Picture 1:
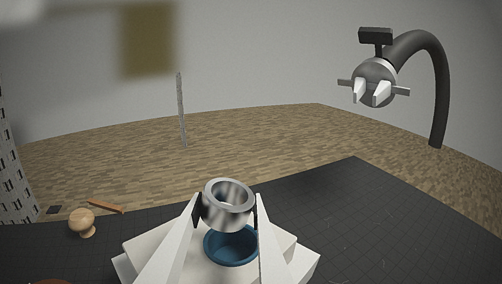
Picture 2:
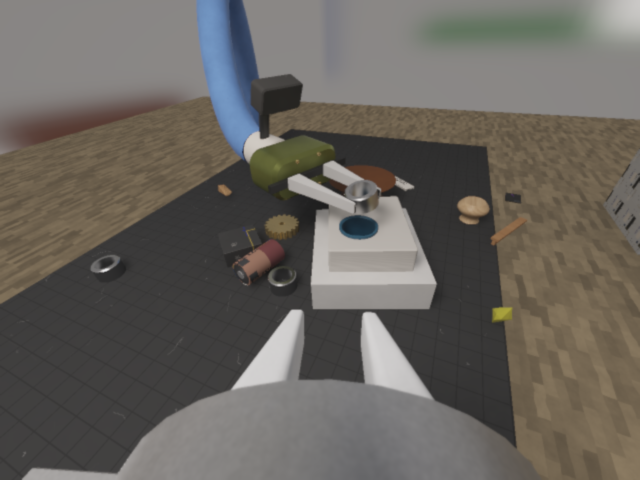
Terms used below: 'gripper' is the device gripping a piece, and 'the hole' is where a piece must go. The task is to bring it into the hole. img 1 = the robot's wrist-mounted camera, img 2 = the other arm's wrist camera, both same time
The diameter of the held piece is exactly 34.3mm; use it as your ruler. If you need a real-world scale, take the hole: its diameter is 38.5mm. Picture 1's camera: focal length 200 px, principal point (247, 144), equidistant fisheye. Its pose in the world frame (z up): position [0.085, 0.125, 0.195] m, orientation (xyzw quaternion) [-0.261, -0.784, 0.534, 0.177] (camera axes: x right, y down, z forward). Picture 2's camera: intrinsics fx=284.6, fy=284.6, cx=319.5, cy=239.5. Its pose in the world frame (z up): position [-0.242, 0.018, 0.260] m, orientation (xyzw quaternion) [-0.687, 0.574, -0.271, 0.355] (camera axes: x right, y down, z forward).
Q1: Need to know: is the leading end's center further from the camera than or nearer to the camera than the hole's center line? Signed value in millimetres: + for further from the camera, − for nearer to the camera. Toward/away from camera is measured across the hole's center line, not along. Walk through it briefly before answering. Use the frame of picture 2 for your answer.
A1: Picture 2: leading end at (363, 203), hole at (358, 225)
Picture 1: leading end at (223, 213), hole at (232, 240)
Let g be the gap along the axis, d the offset away from picture 2's camera, and s the offset to the right in picture 2
s ≈ 3.8 mm
In picture 2 it looks 24.4 mm out along the axis: 0.83 g + 0.56 d = 24.4
In picture 1 it looks 19.4 mm out along the axis: 0.66 g - 0.41 d + 0.63 s = 19.4
Solving: g = 27.5 mm, d = 2.8 mm
Answer: +2.8
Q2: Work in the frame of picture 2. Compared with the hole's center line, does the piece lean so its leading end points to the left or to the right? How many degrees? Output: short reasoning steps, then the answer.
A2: Leading end at (363, 203)
10 mm back along its center line: (361, 196)
If it were straight, that would be at (363, 195)
The difference has a component of 1.9 px to the left
At about 0.94 px/mm, that's 1.9 / 0.94 = 2.0 mm
Its upper end leans asin(2.0 / 10) = 12° that way, so its leading end points to the right
Answer: 12 degrees right
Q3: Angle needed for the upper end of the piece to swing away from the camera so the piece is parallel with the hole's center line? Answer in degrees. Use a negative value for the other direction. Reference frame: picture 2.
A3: +11
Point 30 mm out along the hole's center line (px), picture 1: (229, 212)
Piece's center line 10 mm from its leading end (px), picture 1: (226, 203)
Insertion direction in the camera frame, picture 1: [0.00, 0.93, 0.37]
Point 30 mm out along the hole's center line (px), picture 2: (359, 202)
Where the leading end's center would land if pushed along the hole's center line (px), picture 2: (361, 224)
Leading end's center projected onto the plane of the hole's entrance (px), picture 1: (226, 239)
